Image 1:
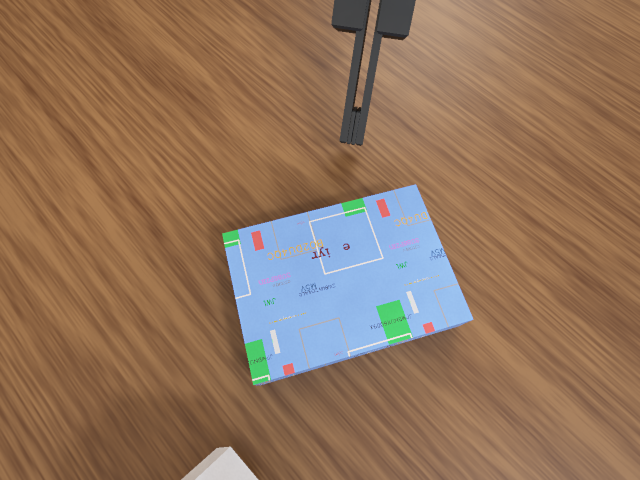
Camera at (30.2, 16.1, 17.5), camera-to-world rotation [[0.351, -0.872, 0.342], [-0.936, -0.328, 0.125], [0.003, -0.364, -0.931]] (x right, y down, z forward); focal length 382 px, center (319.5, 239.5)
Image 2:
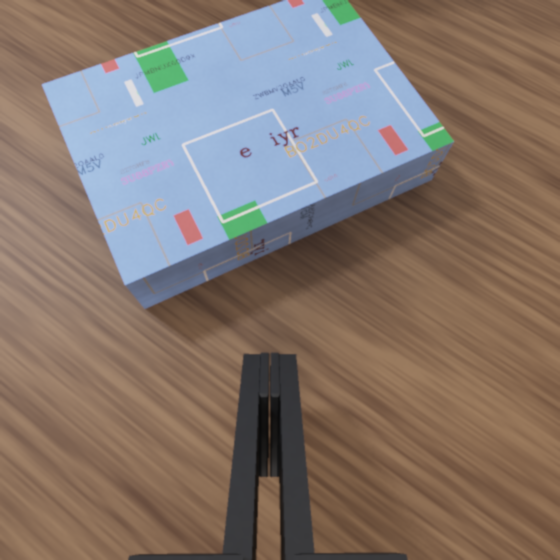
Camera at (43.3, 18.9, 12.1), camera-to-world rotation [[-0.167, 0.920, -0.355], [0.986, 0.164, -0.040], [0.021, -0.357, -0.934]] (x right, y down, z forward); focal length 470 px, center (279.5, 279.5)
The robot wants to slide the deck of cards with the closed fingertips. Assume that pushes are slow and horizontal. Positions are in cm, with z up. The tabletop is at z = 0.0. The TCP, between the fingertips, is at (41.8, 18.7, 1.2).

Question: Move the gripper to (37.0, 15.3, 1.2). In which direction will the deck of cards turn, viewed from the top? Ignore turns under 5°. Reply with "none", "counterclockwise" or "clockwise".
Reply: clockwise
